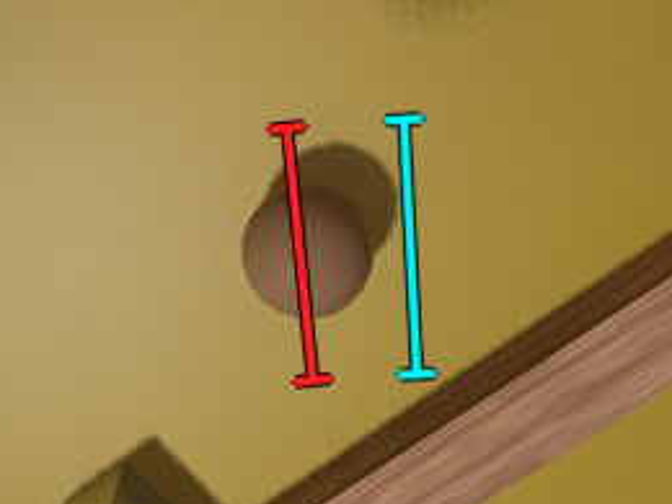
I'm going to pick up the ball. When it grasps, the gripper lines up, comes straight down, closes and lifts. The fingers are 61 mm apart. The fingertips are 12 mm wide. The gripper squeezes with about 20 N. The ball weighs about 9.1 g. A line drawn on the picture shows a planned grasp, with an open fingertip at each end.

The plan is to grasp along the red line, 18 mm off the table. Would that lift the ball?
Yes
